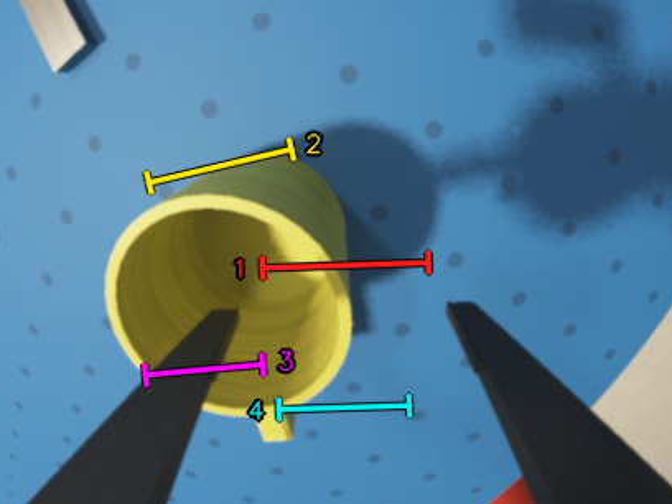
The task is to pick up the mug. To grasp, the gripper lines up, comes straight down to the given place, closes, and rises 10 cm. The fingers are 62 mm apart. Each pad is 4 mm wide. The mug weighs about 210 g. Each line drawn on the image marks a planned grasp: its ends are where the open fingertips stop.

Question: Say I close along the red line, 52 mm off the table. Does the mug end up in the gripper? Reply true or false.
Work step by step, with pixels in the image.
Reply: Open fingertips: [262, 268] and [428, 262]
Way in: clear.
The fingers overlap it by 35 mm from their tips.
Width at the pads: 3 mm
Once gripped, the pads press on it head-on.
Weight: about 210 g
Center of mass: [254, 273], 38 mm horizontally from the middle of where it's gripped
The pads can hold that.
Answer: true
